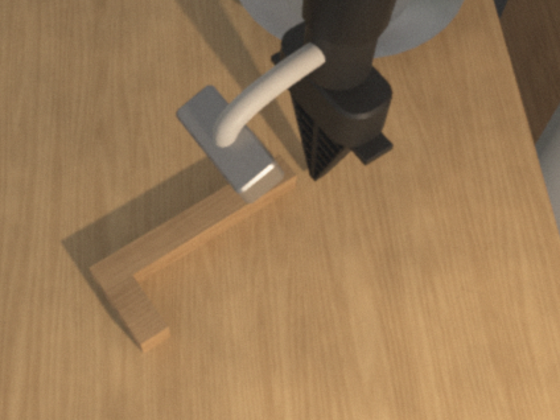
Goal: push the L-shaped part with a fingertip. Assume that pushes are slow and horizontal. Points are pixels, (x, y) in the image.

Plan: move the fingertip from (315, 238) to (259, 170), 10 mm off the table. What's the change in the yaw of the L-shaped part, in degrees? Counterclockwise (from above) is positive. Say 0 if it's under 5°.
14
